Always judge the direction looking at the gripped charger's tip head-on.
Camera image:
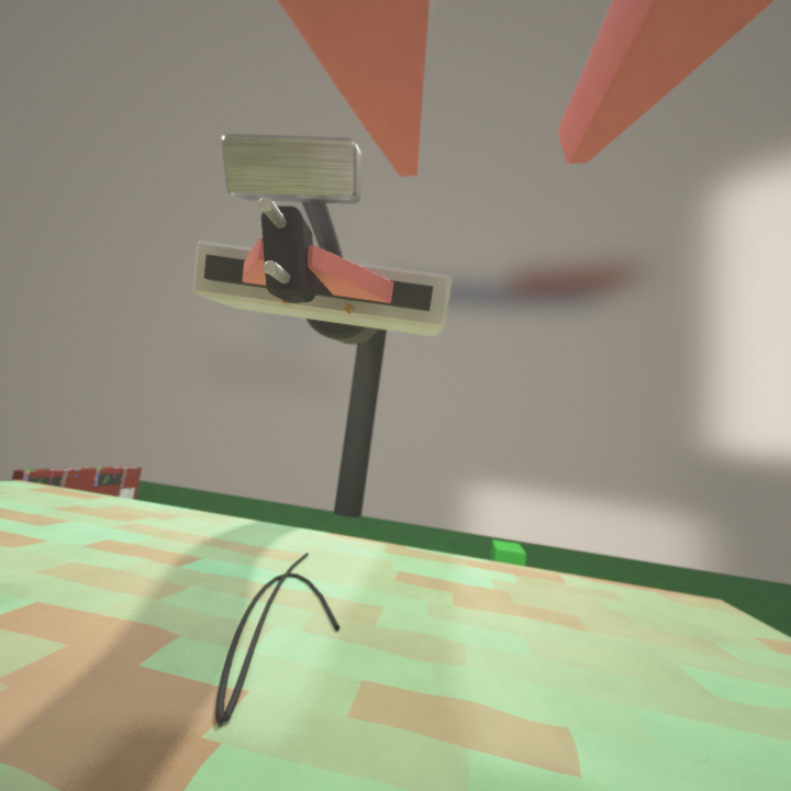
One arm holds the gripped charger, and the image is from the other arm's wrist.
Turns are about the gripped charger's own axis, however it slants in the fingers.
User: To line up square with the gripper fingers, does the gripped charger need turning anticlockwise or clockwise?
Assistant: Clockwise

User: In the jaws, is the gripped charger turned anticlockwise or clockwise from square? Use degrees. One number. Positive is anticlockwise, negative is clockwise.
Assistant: 10
